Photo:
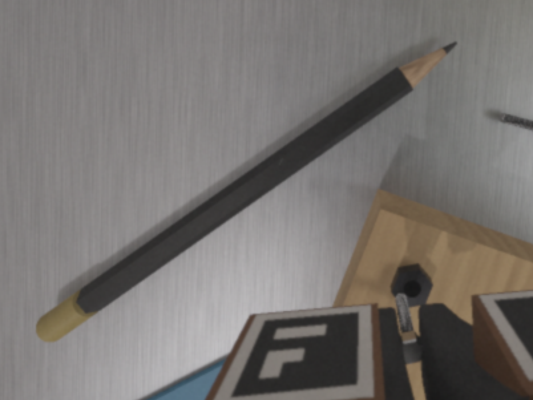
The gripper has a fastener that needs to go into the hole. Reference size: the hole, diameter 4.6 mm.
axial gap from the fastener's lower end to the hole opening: 0.2 mm
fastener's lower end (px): (401, 298)
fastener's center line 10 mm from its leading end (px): (405, 323)
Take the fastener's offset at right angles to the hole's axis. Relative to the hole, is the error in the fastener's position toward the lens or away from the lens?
Away from the lens
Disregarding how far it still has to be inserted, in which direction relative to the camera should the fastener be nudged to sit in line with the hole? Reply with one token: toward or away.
toward
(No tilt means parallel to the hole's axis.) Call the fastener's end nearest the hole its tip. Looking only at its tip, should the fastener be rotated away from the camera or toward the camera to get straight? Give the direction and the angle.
Toward the camera, 4.7°
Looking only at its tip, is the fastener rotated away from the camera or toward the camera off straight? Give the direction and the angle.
Away from the camera, 4.7°
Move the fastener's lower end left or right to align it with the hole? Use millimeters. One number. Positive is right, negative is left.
3.3
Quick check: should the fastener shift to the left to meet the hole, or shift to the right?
It should shift to the right.
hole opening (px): (412, 289)
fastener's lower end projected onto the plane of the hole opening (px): (401, 298)
